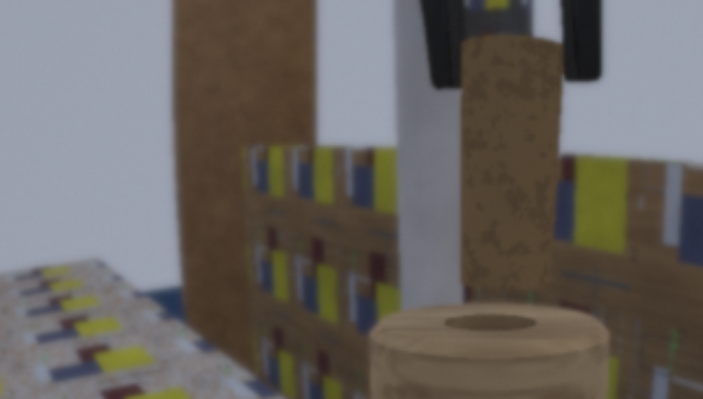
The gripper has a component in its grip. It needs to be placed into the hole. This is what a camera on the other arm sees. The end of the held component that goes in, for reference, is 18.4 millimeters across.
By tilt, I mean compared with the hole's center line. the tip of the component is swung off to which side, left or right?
left
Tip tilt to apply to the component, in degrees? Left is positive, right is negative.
-2°
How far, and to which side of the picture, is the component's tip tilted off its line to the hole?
2° to the left
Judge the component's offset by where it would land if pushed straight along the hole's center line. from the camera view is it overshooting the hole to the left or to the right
to the right
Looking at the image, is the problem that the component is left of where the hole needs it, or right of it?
It's right of it.
